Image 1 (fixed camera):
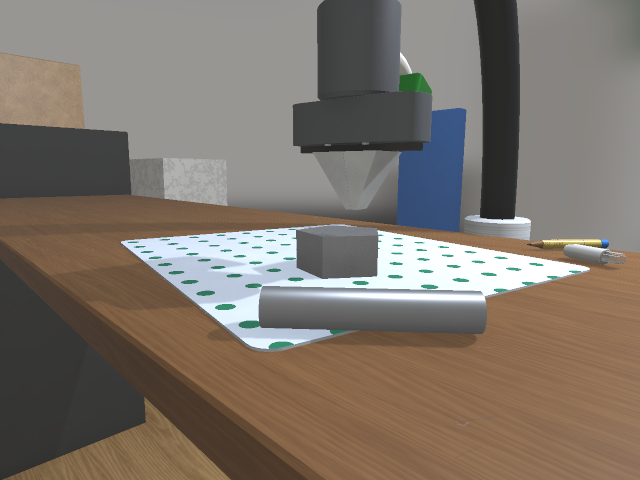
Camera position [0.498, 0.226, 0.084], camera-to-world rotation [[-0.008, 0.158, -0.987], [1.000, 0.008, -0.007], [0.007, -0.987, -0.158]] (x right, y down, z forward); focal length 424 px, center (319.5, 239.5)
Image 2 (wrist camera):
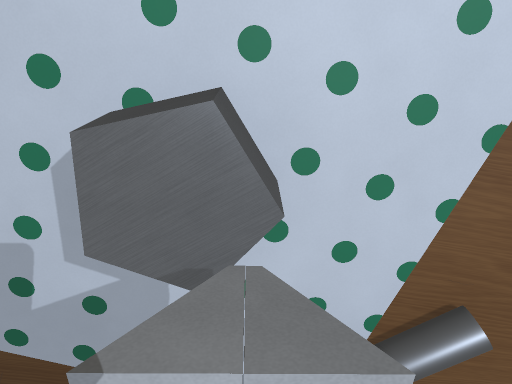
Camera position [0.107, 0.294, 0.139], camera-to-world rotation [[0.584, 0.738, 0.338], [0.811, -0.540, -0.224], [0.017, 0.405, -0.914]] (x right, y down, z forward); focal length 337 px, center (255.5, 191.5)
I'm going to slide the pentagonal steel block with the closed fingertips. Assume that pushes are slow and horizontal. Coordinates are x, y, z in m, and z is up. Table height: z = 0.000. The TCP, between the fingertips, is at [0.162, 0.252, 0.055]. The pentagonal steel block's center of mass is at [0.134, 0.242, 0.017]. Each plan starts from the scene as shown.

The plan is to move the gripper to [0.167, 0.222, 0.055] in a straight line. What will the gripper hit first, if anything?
Nothing

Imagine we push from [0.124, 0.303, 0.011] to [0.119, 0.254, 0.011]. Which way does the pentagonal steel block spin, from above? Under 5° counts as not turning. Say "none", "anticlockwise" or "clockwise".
anticlockwise

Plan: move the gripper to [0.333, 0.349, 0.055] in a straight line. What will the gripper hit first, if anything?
Nothing
